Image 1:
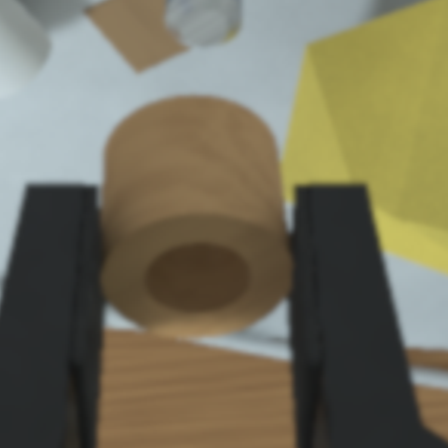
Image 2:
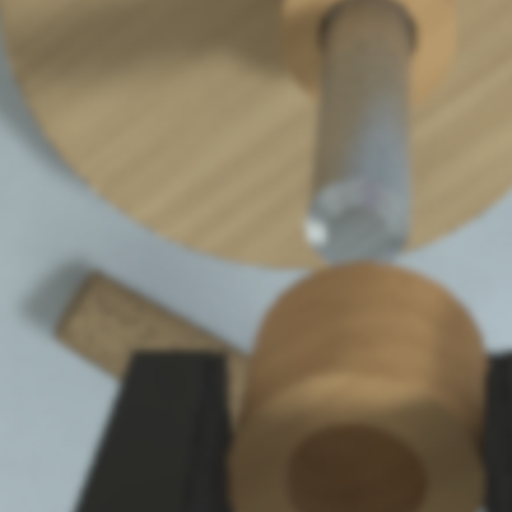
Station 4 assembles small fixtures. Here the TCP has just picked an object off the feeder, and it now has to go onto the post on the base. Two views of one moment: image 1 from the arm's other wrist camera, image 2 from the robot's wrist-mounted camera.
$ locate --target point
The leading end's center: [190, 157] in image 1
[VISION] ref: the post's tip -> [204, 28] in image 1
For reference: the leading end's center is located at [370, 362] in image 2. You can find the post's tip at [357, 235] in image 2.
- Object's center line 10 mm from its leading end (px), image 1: [195, 231]
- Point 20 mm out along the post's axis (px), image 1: [204, 154]
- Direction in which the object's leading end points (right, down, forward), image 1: [-0.05, -0.66, 0.75]
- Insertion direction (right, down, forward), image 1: [0.00, -0.66, 0.75]
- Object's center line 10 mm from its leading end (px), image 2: [361, 436]
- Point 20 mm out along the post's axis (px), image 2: [351, 359]
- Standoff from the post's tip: 20 mm
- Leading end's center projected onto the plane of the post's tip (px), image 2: [375, 235]
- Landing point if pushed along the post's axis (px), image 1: [191, 28]

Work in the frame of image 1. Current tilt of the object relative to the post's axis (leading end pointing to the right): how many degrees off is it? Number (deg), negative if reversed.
-3

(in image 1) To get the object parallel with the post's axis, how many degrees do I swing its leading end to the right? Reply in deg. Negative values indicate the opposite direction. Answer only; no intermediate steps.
3
